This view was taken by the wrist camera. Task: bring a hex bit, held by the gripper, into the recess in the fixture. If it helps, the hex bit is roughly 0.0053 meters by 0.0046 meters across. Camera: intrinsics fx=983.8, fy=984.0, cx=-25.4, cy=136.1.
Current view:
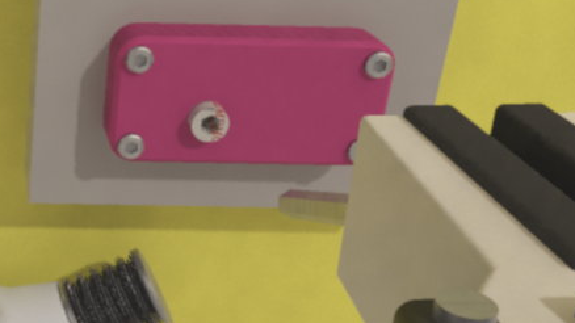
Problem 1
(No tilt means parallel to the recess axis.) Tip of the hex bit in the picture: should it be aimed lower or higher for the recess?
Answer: higher
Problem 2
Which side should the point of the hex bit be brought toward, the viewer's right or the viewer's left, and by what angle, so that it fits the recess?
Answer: The viewer's right, 2°
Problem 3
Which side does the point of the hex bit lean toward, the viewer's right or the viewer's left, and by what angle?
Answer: The viewer's left, 2°
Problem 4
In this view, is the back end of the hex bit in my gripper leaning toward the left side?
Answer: No
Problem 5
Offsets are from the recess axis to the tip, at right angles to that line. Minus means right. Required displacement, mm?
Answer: -3 mm
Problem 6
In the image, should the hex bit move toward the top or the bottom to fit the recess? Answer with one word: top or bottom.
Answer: bottom
